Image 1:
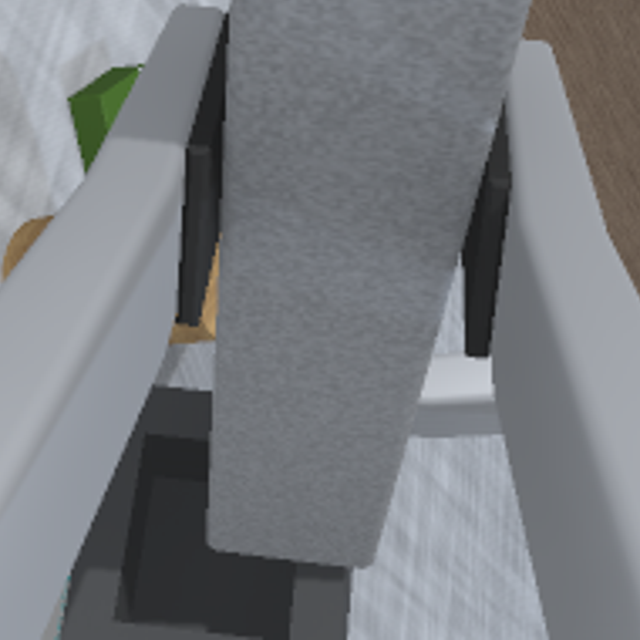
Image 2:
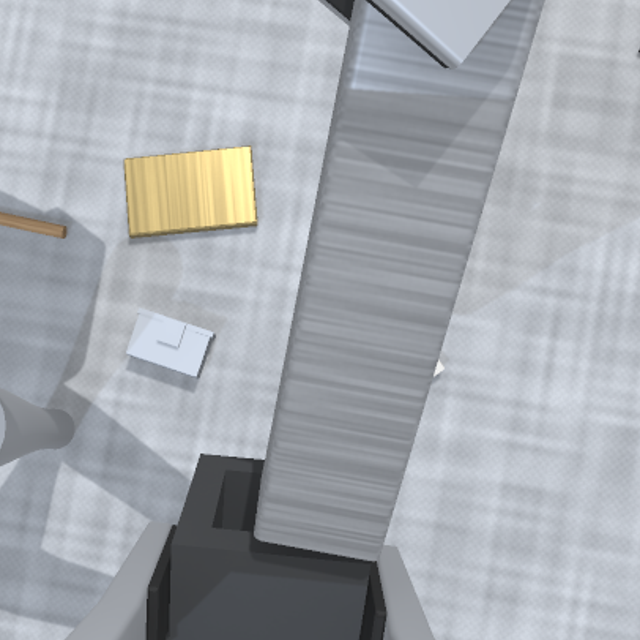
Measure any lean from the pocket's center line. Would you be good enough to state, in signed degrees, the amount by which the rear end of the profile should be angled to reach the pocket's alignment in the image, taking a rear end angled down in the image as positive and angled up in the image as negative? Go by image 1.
+5°
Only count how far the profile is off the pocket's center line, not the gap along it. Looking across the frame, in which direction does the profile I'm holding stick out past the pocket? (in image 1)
To the right.
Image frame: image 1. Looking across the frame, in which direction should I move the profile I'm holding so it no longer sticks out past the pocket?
To the left.
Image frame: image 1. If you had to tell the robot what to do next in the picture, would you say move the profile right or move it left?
I'd say move it left.
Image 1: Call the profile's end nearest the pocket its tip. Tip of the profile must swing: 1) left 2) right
2
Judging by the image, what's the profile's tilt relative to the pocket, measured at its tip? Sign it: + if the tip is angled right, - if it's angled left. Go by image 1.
-2°
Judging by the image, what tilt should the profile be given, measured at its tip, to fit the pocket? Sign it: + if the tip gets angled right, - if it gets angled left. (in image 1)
2°
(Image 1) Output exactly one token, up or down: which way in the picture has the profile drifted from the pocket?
up
